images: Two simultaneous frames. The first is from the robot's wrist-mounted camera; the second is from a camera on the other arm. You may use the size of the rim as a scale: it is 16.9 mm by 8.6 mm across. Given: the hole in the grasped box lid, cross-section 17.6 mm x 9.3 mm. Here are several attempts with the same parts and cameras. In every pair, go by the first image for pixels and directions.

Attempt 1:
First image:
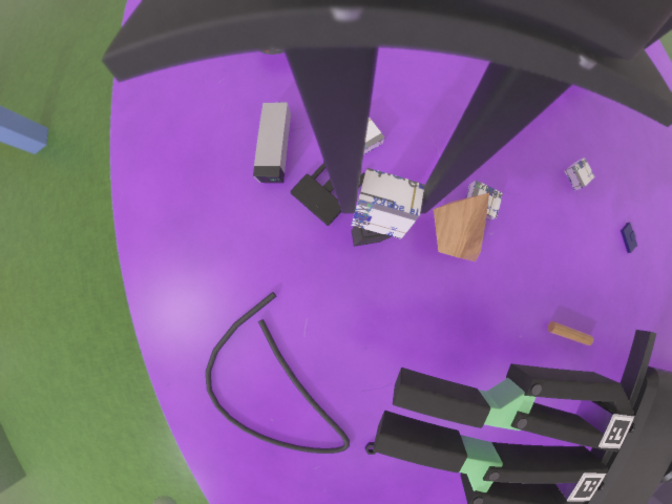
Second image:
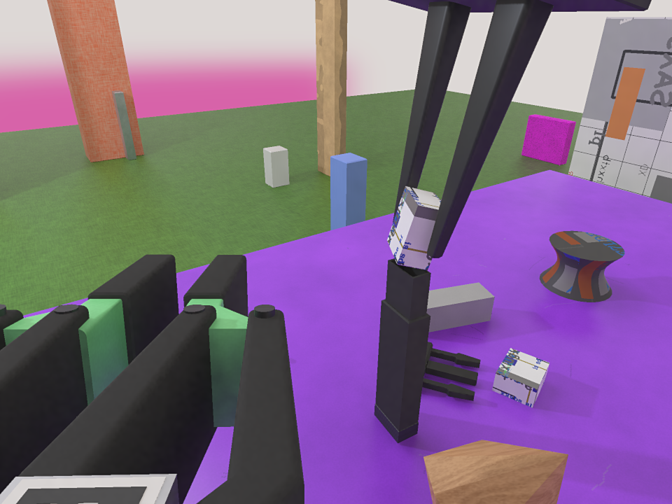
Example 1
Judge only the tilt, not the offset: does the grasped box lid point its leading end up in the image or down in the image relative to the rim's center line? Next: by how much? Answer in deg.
Down, 14°
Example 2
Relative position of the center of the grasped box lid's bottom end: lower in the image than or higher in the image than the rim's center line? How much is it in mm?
0 mm
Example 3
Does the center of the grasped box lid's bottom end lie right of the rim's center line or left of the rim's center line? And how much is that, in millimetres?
Left, 3 mm
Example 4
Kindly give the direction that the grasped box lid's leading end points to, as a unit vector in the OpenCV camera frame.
[-0.05, 0.27, 0.96]

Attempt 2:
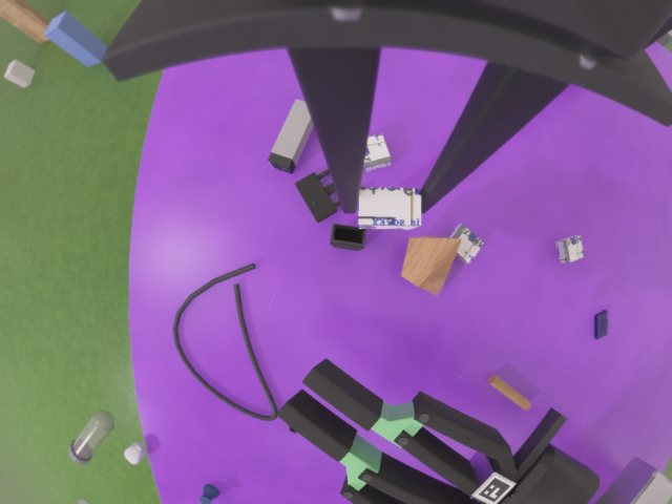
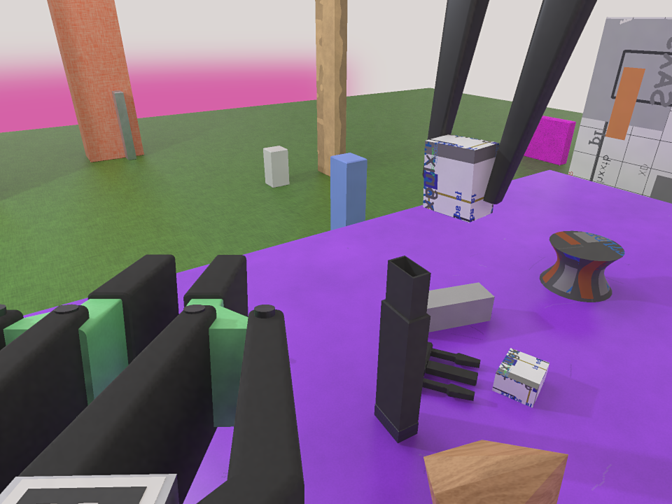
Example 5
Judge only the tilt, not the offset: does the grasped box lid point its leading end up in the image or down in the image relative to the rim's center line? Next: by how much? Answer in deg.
Up, 2°
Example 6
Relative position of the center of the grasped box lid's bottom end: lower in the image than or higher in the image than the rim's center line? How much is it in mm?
Higher, 6 mm
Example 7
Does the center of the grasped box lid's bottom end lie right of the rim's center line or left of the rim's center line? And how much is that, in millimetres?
Right, 15 mm
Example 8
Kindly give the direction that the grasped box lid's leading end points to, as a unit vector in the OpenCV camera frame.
[0.08, -0.02, 1.00]

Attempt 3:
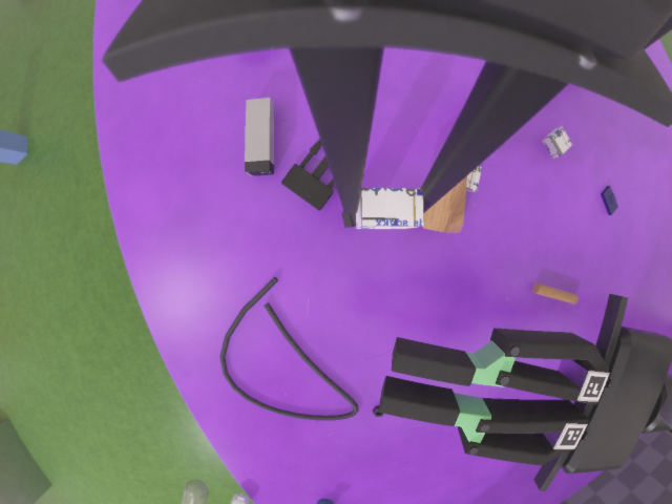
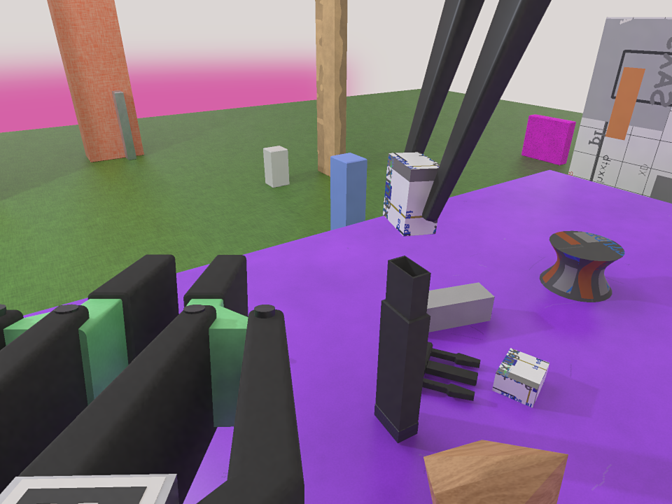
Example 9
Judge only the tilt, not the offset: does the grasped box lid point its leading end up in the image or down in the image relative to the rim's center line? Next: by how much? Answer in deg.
Down, 2°
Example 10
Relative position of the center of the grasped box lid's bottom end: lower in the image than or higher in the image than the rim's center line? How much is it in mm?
Lower, 2 mm
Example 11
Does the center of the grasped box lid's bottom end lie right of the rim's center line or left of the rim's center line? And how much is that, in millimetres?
Right, 1 mm
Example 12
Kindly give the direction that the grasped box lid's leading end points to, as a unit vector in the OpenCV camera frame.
[-0.02, -0.04, 1.00]

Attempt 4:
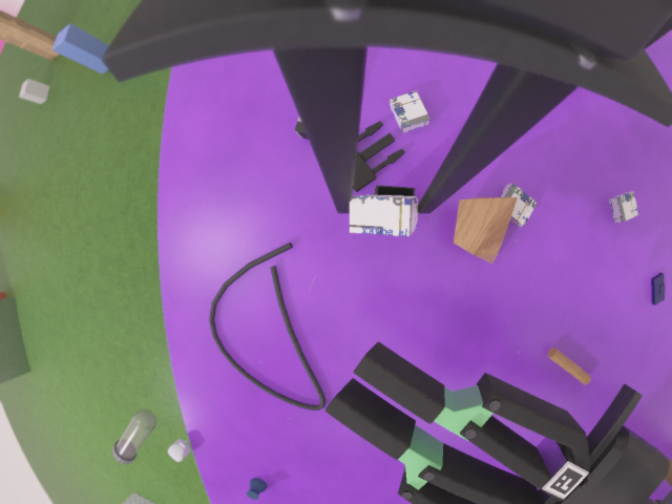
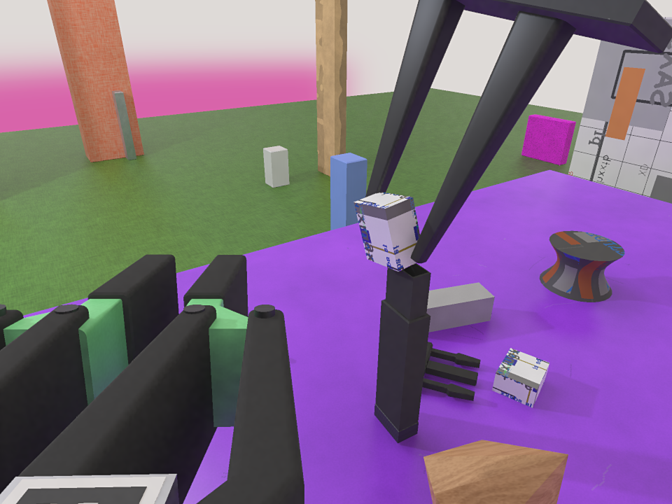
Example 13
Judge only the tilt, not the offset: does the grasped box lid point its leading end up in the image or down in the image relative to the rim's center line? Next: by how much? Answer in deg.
Up, 8°
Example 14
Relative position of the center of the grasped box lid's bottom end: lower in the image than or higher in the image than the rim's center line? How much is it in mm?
Lower, 7 mm
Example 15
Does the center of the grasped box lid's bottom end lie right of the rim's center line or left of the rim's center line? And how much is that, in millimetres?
Left, 1 mm
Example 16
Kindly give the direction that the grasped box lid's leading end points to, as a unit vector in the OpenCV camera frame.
[0.37, -0.20, 0.91]

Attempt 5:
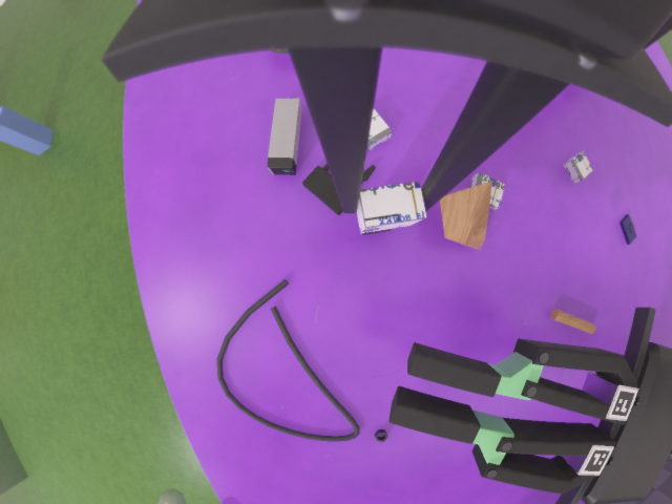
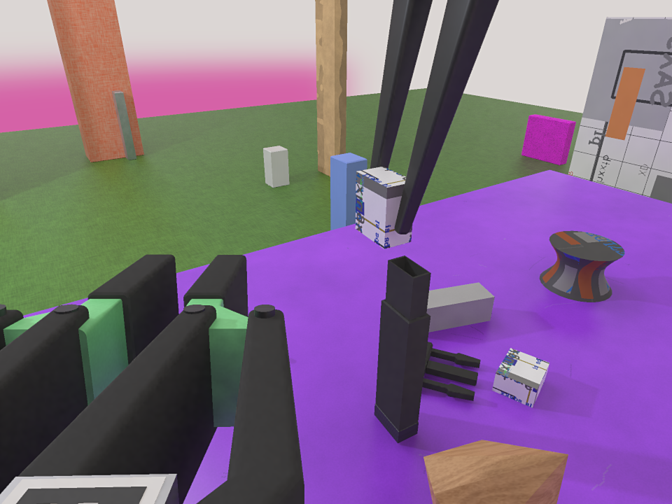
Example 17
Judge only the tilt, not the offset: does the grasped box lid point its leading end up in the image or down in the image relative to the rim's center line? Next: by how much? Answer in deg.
Up, 1°
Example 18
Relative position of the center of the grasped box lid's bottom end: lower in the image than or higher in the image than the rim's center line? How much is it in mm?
Lower, 8 mm
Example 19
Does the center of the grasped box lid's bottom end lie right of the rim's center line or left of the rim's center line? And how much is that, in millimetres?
Left, 8 mm
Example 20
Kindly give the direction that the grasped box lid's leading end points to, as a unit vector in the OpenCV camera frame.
[0.01, 0.03, 1.00]
